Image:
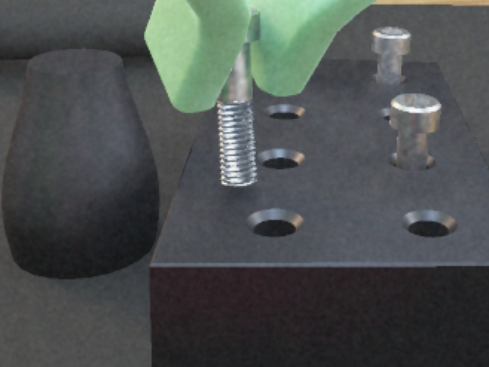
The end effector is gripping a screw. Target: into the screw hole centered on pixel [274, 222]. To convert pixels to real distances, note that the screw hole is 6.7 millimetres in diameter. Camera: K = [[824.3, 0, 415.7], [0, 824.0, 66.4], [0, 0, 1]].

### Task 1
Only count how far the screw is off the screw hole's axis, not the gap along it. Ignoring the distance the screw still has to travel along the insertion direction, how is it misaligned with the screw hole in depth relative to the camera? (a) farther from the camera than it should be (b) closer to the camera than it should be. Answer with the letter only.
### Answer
a

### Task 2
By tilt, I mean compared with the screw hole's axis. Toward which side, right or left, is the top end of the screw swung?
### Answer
left

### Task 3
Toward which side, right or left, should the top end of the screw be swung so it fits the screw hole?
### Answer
right

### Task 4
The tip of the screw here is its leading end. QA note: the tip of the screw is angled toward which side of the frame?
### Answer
Right

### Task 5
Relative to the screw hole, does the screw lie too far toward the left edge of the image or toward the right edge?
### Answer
It lies too far toward the left edge.

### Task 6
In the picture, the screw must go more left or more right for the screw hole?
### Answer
More right

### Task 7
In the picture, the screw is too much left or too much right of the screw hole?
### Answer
Too much left

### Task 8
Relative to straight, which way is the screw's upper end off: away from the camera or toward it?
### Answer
Its upper end is off away from the camera.
